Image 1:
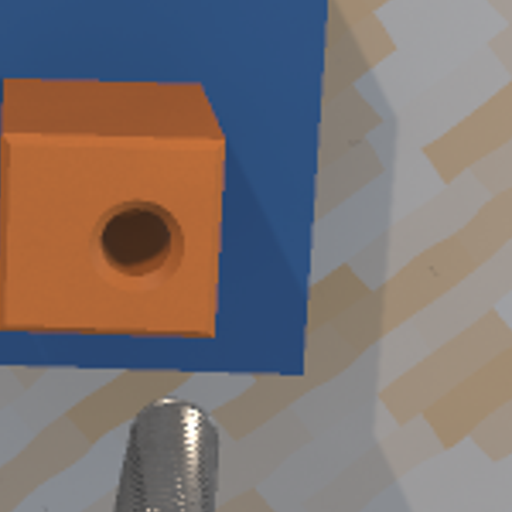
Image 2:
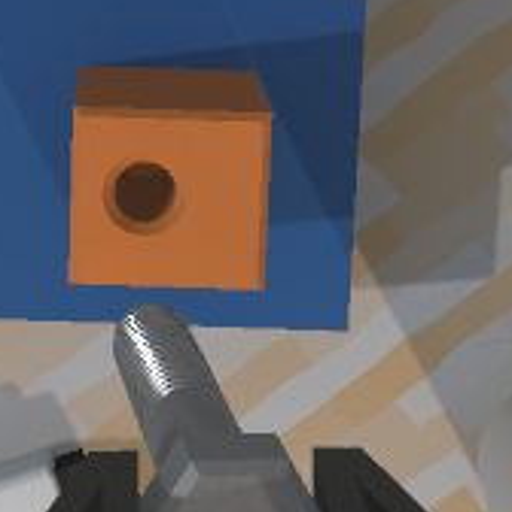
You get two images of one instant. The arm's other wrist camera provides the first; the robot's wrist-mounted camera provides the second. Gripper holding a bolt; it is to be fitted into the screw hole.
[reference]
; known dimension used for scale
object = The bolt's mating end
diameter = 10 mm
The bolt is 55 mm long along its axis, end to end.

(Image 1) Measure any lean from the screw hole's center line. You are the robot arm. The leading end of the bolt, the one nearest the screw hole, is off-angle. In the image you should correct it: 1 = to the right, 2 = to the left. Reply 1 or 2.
2
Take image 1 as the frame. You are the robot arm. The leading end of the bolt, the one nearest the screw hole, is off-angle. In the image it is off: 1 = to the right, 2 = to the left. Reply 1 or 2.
1
